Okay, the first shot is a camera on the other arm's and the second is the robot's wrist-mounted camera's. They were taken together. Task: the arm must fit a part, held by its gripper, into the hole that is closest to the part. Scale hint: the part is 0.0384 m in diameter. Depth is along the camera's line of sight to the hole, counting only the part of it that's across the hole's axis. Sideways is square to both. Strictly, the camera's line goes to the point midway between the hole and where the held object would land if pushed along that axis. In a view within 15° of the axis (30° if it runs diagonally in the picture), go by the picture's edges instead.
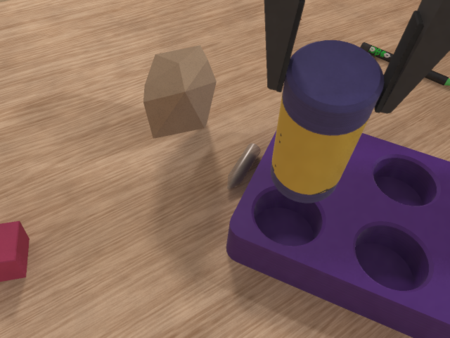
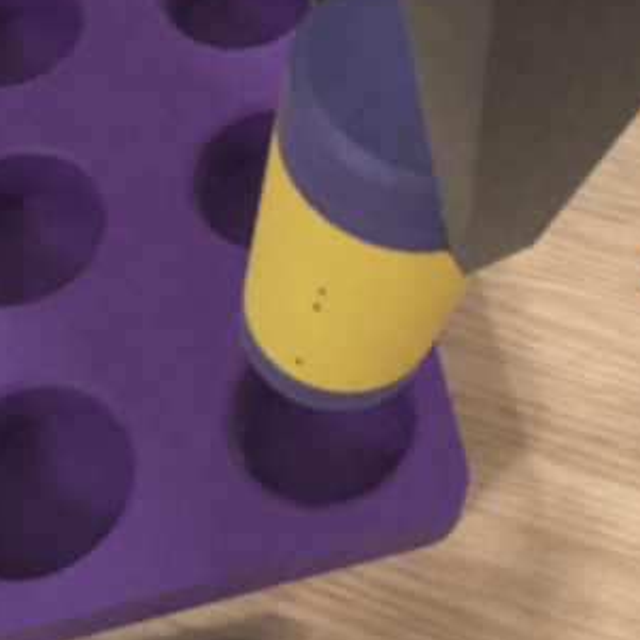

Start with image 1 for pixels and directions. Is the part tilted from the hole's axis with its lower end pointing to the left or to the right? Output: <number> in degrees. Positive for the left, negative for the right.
-1
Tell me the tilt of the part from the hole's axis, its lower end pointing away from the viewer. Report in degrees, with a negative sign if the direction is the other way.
+13
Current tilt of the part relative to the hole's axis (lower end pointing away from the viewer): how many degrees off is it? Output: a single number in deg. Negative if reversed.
+13
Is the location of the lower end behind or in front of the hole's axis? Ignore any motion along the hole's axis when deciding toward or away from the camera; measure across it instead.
In front
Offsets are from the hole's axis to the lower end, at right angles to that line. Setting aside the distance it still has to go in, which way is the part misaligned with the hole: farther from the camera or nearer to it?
Nearer
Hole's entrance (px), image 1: (288, 214)
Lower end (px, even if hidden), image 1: (303, 174)
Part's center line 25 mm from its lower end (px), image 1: (311, 150)
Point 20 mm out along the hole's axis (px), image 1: (294, 196)
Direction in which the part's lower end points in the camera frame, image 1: [0.03, 0.50, 0.87]
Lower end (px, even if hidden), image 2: (334, 325)
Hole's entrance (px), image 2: (323, 409)
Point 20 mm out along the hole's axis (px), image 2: (317, 383)
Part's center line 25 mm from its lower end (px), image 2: (355, 270)
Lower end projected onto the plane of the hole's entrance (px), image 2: (346, 398)
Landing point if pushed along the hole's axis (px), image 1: (287, 221)
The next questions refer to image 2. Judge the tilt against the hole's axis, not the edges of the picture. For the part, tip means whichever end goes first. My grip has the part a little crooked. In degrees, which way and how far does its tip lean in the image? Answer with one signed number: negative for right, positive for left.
13°
